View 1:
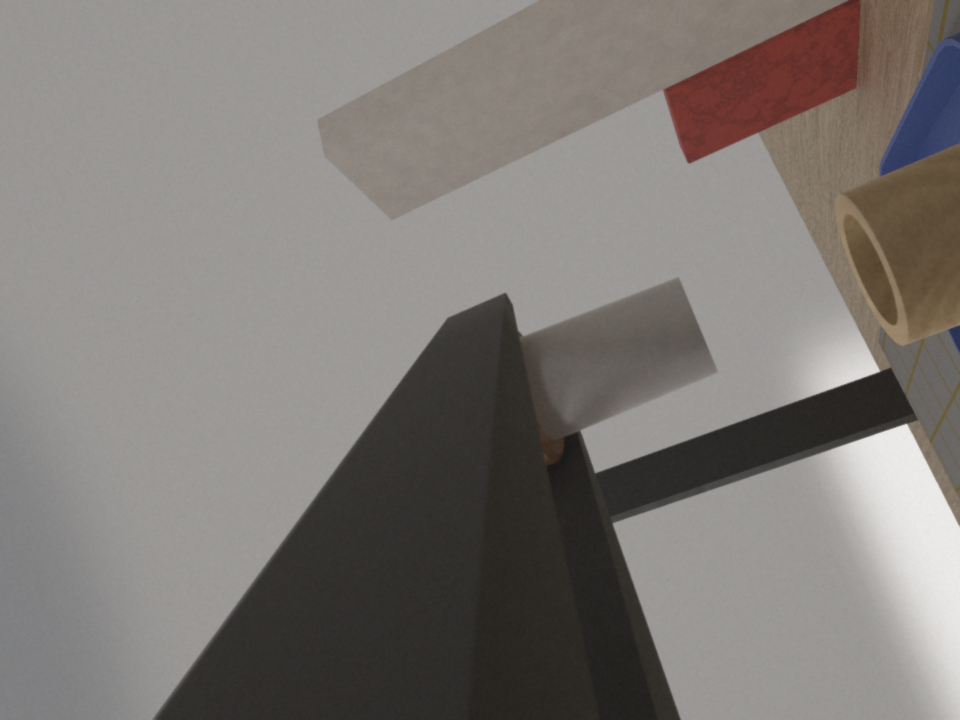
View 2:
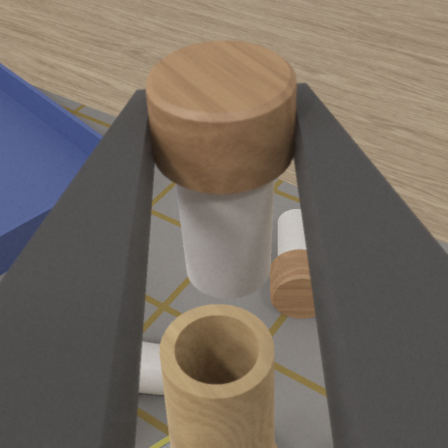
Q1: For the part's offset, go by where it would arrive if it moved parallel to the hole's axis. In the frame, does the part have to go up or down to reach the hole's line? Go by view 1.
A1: It has to go down in the frame.
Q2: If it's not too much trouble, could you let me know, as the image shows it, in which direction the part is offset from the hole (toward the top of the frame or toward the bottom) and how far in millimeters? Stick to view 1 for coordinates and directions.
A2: Toward the top of the frame, 1.7 mm
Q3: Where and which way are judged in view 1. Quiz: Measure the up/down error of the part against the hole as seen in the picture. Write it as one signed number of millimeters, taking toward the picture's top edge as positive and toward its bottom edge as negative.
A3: +1.7 mm
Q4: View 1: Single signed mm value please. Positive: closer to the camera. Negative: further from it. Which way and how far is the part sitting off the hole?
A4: 3.2
